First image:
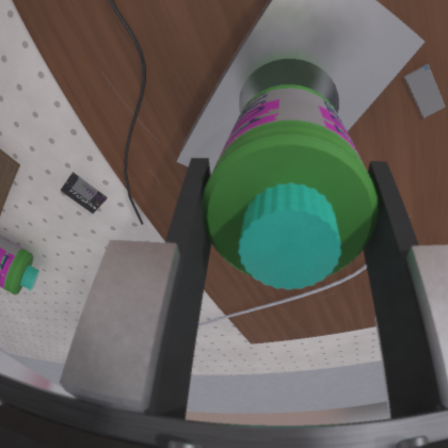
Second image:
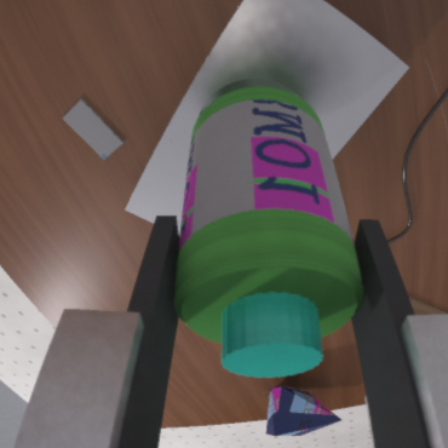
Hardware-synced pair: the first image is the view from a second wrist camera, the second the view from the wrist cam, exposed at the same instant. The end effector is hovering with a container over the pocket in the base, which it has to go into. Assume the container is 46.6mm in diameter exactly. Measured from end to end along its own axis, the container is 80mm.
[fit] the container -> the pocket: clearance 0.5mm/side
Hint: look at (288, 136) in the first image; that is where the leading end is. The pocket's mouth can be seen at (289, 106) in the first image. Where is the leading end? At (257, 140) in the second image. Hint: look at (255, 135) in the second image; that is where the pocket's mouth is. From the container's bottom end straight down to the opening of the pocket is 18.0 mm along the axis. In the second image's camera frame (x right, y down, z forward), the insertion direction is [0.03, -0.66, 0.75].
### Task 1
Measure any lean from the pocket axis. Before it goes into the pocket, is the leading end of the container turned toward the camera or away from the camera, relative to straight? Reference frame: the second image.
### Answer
toward
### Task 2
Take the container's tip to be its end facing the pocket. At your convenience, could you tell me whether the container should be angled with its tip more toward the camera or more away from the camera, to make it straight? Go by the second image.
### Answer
Away
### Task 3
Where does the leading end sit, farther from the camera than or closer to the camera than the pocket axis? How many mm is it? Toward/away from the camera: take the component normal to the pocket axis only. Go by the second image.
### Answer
Closer, 5.7 mm
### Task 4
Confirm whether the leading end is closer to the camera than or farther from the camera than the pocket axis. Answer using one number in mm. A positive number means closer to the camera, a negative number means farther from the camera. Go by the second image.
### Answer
5.7
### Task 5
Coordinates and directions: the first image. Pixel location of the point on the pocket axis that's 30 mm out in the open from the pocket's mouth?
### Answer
(292, 140)
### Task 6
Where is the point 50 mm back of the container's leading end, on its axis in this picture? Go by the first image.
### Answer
(289, 190)
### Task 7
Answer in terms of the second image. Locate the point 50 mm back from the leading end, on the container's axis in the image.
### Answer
(266, 255)
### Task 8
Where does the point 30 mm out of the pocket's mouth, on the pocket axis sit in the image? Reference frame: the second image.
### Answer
(256, 170)
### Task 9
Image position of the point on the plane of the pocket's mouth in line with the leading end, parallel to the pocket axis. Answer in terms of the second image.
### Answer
(256, 122)
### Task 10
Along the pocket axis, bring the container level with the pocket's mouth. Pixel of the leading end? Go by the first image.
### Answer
(287, 116)
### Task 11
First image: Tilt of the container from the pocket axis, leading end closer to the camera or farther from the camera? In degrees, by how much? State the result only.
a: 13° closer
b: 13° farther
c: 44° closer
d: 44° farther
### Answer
b
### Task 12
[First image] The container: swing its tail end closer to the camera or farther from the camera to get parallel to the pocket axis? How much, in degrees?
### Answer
Farther, 13°
